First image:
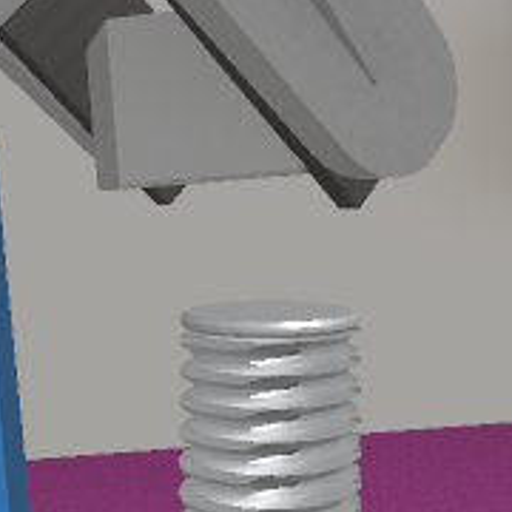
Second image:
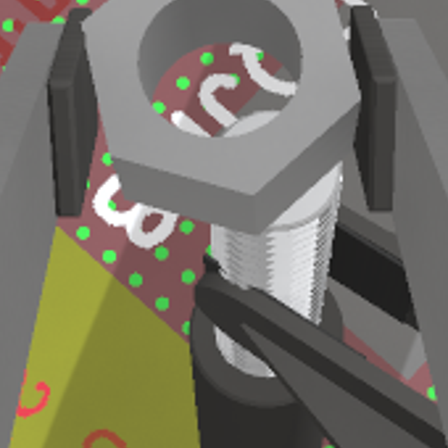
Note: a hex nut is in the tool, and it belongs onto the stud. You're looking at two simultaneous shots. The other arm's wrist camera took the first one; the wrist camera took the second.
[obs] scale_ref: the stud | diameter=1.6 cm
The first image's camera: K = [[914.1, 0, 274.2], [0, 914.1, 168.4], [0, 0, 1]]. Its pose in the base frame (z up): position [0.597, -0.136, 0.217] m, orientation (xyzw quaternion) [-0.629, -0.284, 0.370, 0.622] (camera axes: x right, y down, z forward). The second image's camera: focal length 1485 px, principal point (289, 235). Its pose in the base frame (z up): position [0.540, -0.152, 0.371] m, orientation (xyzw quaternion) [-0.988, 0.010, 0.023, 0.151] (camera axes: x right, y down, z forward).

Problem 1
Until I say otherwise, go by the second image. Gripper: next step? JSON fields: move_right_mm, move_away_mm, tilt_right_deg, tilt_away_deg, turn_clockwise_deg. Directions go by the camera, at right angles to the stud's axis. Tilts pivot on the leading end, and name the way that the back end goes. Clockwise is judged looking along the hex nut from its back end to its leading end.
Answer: {"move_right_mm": 5.6, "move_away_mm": -1.3, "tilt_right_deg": 2, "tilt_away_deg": 4, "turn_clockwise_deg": 0}
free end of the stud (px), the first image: (269, 310)
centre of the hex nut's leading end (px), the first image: (247, 178)
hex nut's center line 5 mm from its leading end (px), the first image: (243, 124)
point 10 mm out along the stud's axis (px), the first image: (269, 193)
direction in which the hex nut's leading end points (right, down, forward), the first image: [0.09, 1.00, -0.02]
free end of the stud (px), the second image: (275, 167)
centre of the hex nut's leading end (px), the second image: (226, 112)
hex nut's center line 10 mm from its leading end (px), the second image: (221, 75)
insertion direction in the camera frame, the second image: [-0.03, 0.38, 0.93]
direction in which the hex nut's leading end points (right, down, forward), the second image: [0.01, 0.30, 0.95]
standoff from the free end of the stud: 11 mm
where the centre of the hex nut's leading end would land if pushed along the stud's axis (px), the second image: (227, 156)
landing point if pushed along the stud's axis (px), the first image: (247, 302)
